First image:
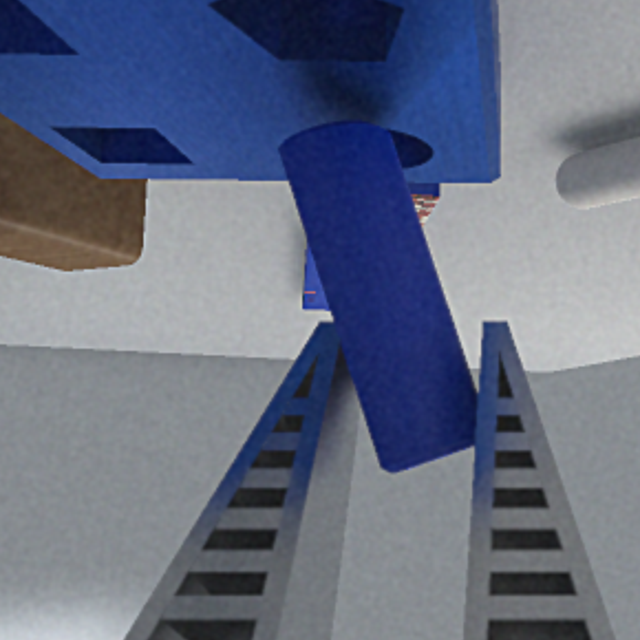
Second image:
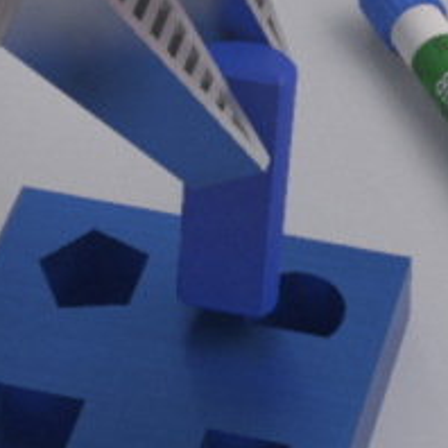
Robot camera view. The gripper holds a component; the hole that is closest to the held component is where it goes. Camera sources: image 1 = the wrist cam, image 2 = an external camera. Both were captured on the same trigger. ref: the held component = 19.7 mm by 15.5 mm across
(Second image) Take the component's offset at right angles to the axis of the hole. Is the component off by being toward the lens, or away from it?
Toward the lens, 0.9 mm.

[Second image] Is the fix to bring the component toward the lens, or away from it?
Away from the lens, 0.9 mm.

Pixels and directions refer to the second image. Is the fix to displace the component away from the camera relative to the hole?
Yes

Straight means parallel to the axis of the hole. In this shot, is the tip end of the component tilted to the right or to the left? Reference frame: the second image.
It's tilted to the left.

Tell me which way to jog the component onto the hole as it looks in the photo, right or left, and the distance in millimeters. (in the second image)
Right, 13.3 millimeters

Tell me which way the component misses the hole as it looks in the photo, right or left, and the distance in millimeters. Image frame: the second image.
Left, 13.3 millimeters

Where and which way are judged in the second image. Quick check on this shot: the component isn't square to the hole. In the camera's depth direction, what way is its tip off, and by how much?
Toward the camera, 18°

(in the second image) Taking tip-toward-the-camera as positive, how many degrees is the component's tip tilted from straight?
18 degrees

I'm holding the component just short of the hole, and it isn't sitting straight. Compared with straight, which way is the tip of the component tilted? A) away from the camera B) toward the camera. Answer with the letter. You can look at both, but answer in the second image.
B
